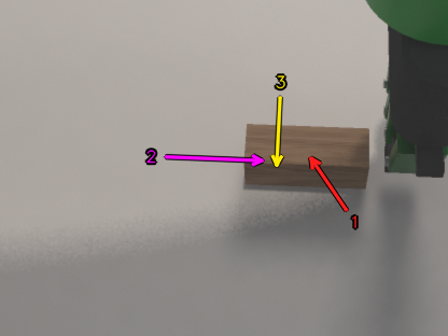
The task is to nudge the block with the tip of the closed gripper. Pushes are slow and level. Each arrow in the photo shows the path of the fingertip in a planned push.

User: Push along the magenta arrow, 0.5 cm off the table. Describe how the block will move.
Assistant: It slides along with almost no turn.
